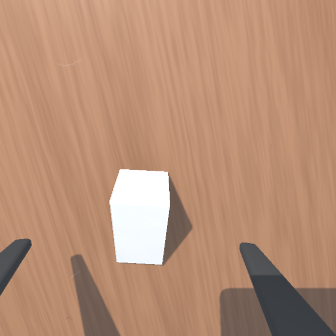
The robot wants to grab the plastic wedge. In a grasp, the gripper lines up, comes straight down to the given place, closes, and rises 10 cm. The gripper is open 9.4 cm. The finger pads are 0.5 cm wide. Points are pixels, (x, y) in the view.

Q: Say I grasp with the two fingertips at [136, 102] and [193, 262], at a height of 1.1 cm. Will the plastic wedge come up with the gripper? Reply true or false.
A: false
